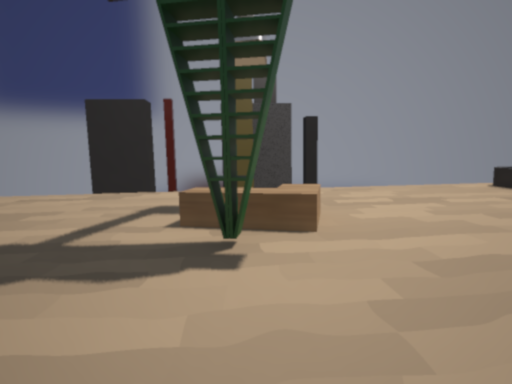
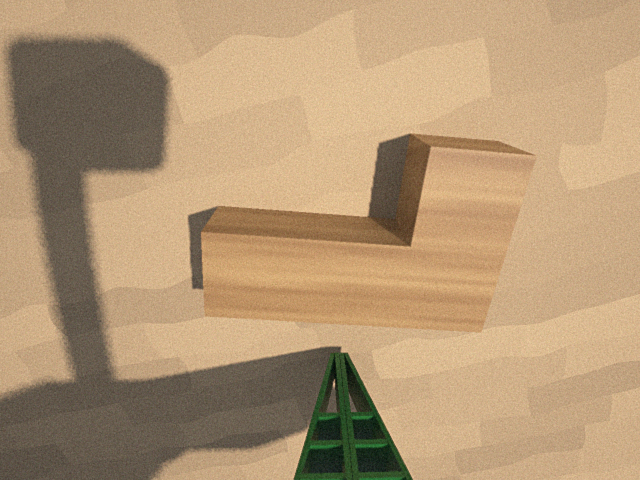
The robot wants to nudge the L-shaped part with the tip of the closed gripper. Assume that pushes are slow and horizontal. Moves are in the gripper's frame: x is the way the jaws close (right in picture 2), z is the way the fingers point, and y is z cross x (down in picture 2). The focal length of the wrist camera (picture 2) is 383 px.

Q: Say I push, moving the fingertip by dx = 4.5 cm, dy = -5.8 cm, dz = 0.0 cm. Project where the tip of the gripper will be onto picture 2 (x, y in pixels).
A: [476, 227]

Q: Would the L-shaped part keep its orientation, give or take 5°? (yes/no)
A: no

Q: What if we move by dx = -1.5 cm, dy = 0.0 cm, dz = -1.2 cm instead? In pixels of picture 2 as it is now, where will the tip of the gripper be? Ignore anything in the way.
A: [300, 388]

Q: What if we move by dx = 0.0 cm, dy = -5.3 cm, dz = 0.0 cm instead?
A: [341, 244]
